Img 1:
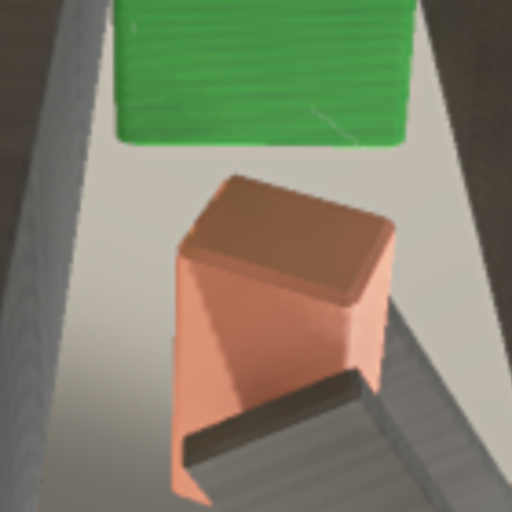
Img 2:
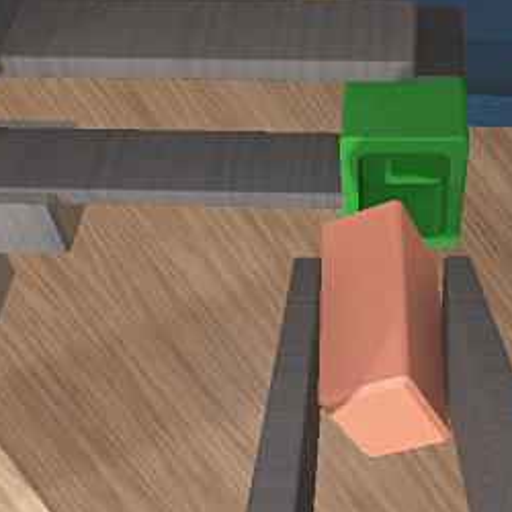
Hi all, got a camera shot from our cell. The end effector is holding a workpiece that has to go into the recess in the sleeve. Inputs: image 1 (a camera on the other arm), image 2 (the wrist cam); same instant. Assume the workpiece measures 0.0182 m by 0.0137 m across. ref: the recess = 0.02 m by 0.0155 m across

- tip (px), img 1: (288, 230)
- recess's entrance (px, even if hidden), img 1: (258, 84)
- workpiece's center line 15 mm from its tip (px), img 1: (280, 346)
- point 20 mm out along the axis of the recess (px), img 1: (253, 256)
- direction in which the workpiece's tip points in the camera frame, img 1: [0.04, -0.87, -0.49]
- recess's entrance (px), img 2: (403, 198)
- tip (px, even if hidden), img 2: (380, 244)
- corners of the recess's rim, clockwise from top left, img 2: (356, 152), (451, 153), (444, 239), (359, 238)
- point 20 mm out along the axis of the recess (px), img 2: (402, 285)
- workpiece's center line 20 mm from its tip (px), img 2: (383, 345)
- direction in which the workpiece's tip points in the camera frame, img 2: [-0.01, -0.84, 0.54]
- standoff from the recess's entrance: 14.1 mm
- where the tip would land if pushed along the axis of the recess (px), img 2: (382, 184)
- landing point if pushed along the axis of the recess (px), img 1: (293, 105)

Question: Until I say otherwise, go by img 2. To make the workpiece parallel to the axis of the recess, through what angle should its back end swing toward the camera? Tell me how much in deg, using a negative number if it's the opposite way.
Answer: 1

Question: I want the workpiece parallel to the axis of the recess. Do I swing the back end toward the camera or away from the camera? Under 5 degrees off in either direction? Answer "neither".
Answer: neither

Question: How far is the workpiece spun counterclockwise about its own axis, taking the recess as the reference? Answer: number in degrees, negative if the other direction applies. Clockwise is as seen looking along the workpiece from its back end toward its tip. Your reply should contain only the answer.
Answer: 23

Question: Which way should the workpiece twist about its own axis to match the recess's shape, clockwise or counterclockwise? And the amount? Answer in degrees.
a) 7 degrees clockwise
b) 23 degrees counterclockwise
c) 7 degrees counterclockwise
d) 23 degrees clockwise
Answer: d

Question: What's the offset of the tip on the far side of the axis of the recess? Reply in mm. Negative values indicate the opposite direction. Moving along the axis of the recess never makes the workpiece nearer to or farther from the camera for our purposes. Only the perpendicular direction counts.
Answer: -3.1

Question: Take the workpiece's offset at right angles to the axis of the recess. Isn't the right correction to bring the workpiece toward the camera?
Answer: No

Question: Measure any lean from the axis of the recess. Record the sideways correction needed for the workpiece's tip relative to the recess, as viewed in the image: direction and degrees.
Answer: Right, 2°

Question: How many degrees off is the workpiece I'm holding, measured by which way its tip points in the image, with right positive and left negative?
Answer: -2°

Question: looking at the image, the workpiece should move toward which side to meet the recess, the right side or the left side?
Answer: the right side

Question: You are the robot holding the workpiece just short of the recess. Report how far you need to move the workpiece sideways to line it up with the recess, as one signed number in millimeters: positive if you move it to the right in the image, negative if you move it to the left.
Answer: +3.6 mm

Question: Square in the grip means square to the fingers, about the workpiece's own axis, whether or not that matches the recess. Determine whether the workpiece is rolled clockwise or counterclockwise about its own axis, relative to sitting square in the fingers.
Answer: counterclockwise

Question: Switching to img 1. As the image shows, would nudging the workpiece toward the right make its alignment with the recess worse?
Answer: Yes
